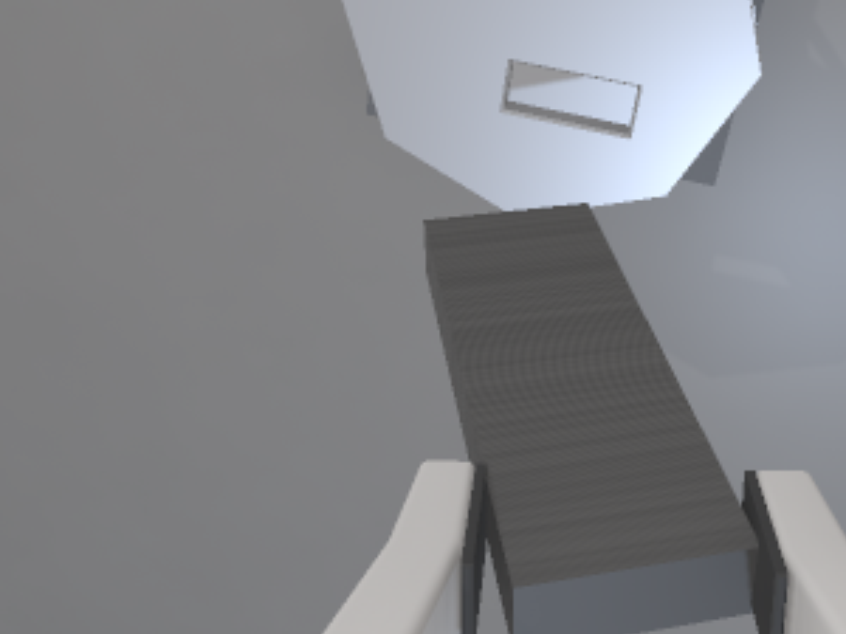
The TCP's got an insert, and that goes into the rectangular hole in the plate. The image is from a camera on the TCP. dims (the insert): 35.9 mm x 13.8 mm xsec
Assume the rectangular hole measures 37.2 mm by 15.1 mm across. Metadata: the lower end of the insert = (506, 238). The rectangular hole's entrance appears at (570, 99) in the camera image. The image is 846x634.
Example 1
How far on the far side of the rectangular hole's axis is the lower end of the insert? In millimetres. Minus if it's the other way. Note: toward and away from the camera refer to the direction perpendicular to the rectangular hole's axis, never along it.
-1
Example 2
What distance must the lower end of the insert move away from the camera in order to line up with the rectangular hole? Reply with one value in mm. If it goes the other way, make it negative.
1
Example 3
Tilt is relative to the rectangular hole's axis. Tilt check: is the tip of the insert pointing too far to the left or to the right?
left
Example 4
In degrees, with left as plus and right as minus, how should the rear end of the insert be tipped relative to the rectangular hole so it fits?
+20°
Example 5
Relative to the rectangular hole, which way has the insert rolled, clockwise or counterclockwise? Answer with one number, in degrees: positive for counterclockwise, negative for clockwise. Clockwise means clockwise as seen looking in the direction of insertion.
9
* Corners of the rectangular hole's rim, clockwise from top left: (511, 62), (638, 88), (628, 135), (503, 110)
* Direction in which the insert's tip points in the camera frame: [-0.20, -0.48, 0.85]
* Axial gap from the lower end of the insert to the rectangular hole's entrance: 88 mm
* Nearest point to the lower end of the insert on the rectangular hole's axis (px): (525, 250)
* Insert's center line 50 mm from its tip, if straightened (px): (461, 374)
